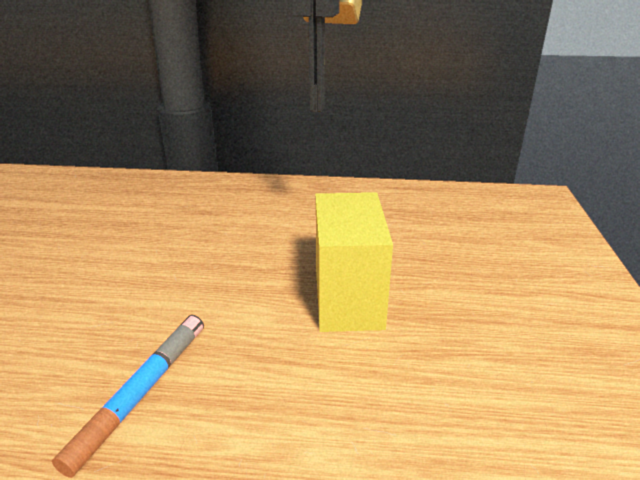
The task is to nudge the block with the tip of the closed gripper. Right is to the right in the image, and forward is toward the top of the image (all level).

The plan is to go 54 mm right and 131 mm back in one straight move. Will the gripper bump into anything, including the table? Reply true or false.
false
